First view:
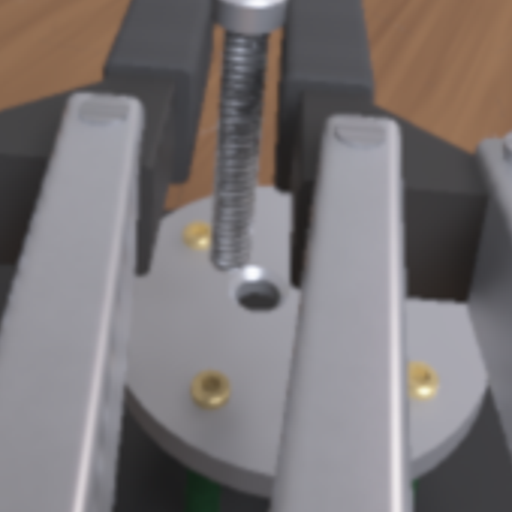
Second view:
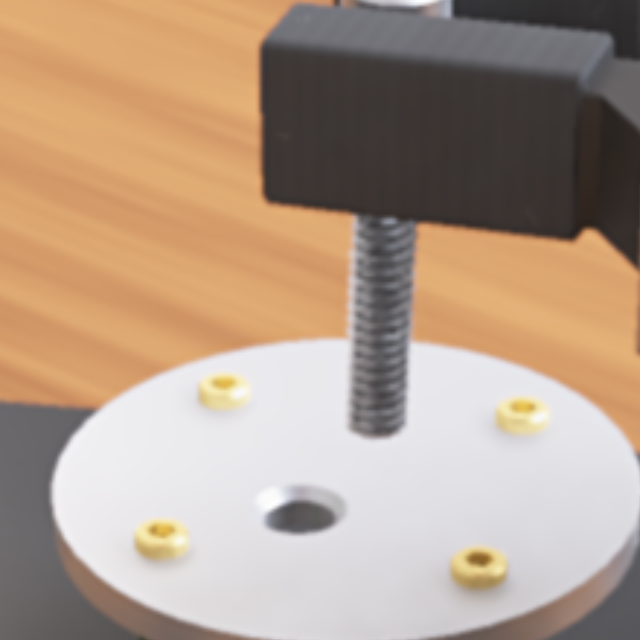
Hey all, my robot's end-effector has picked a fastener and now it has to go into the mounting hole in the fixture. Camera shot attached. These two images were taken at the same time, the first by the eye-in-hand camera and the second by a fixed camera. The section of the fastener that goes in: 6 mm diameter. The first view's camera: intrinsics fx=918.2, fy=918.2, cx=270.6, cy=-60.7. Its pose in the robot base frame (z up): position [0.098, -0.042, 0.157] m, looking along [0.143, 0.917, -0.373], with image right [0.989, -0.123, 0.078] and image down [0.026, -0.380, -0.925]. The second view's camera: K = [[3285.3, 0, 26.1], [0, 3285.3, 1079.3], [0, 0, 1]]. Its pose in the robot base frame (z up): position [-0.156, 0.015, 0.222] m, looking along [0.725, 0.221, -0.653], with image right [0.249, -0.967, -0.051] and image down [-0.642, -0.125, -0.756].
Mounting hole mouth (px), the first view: x=258, y=289
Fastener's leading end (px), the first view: x=229, y=259
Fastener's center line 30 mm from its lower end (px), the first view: x=243, y=75
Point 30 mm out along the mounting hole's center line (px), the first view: x=274, y=124
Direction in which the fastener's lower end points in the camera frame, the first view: [-0.08, 0.91, 0.40]
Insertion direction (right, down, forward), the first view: [-0.08, 0.92, 0.37]
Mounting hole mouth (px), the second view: x=299, y=509
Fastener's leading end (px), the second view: x=375, y=425
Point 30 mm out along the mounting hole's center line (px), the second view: x=300, y=224
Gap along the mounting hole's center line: 13.4 mm
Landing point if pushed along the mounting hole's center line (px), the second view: x=373, y=549
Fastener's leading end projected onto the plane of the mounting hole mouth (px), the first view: x=223, y=332
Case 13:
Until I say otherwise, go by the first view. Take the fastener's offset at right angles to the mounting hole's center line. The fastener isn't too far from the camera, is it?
No, it isn't.
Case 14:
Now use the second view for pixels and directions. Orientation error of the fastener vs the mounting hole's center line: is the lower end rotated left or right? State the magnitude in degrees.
Left, 1°
